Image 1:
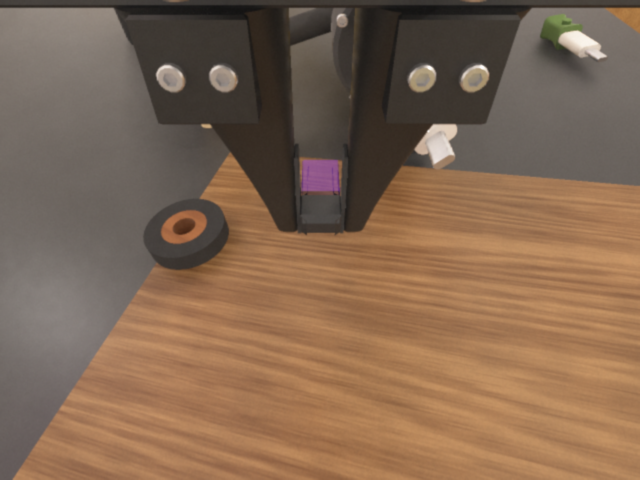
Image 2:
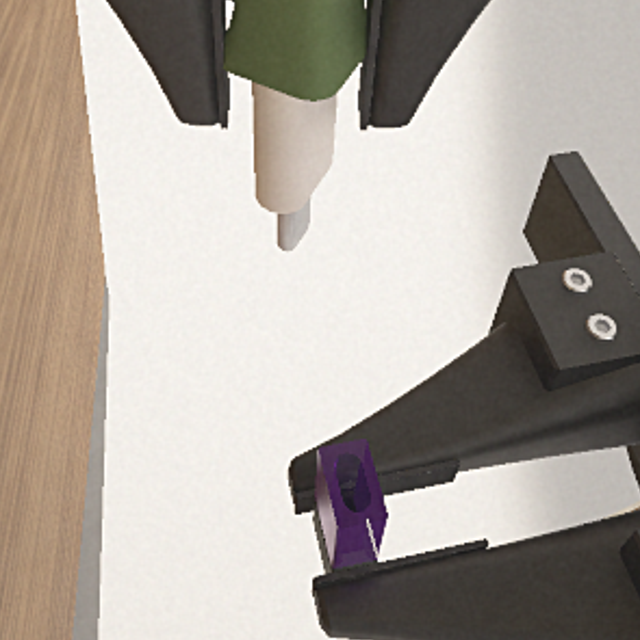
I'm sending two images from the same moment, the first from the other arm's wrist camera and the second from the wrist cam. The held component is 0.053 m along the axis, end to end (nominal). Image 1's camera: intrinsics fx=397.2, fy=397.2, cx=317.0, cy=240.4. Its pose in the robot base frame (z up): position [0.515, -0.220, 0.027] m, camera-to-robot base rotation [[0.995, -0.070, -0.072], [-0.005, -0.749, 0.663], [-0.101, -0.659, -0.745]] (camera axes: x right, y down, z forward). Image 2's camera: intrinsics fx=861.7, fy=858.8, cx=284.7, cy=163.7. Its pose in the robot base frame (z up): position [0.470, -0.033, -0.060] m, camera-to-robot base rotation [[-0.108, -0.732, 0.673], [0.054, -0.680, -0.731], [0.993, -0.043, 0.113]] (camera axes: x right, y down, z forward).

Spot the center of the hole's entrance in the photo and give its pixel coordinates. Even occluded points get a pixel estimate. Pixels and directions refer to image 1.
(320, 169)
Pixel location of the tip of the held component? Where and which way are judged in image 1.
(444, 162)
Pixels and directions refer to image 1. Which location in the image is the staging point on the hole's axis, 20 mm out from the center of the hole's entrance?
(320, 131)
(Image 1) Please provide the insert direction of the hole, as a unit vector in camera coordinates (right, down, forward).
[0.00, 0.72, -0.70]
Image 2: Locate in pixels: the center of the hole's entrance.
(352, 482)
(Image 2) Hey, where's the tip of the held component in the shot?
(293, 235)
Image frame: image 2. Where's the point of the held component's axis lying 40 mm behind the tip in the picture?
(298, 7)
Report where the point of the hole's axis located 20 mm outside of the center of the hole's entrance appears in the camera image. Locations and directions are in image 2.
(365, 401)
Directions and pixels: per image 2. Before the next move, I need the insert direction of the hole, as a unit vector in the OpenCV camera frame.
[-0.01, 0.68, 0.74]
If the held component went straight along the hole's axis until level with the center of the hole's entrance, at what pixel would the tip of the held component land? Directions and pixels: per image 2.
(293, 245)
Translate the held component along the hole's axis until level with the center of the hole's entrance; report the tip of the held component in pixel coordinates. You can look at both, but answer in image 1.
(446, 167)
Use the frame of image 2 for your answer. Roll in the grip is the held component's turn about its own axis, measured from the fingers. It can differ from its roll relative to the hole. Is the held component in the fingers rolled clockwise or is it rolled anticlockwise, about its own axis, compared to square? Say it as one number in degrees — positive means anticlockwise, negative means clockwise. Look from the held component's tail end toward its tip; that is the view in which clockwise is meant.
-28
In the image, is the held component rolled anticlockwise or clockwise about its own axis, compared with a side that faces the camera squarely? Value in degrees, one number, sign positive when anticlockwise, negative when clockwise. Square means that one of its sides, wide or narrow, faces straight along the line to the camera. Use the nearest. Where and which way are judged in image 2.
-27
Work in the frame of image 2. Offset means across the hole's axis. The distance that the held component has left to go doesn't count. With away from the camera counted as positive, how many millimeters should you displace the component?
-33.9 mm
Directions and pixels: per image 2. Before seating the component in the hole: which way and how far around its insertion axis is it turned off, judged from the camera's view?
clockwise 41°
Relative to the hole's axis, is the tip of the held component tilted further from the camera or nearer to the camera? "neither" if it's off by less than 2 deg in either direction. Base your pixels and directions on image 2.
neither
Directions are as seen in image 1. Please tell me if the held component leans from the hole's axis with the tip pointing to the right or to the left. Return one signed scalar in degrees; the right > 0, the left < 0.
0
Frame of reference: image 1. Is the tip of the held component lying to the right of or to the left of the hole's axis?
Right
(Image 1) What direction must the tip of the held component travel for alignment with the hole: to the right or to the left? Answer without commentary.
Left
